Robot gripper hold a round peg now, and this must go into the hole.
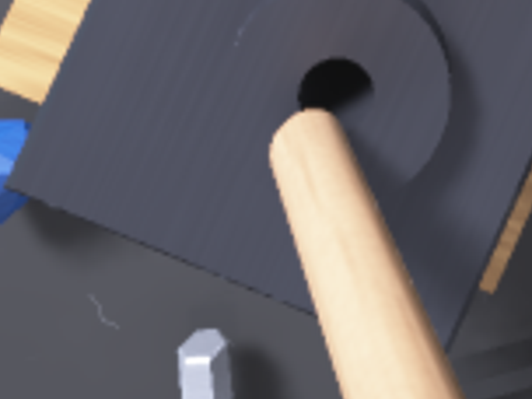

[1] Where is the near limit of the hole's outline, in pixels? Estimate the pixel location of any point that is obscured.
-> x=344, y=58
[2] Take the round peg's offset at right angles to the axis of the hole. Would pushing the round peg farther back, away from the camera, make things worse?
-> Yes
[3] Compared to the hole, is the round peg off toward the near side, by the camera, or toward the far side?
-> Toward the far side, 3.6 mm.
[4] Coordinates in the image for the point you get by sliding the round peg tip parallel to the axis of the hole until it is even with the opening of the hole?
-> x=311, y=131
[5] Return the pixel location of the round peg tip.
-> x=307, y=147
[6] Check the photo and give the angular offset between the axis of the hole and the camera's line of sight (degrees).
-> 28
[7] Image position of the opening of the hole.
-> x=336, y=95
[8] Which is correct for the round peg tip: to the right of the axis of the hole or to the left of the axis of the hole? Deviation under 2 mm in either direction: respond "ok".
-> ok
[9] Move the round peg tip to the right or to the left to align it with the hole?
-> right
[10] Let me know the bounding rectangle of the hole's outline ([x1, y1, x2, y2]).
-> [298, 57, 374, 133]
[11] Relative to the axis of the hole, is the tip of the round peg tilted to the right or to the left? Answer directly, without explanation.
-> left
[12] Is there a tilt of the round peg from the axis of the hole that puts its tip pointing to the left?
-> yes
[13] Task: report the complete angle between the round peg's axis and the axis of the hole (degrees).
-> 19
